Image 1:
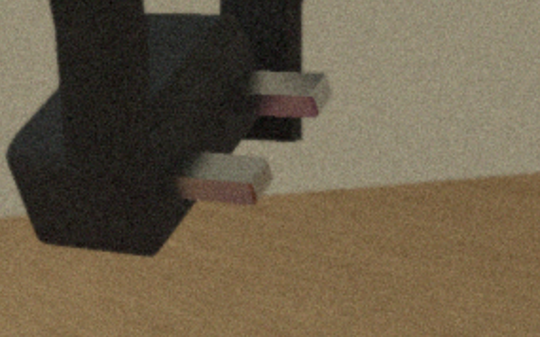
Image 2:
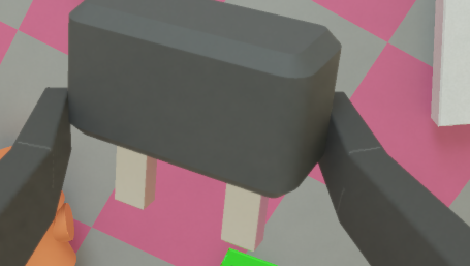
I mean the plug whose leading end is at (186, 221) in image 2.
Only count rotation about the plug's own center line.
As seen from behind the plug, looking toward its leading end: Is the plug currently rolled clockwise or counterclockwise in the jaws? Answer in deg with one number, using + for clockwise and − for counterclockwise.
29

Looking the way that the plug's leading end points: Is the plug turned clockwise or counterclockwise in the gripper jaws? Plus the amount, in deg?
29° clockwise

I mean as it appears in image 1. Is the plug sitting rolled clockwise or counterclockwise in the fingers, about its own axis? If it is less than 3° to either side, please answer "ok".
Counterclockwise
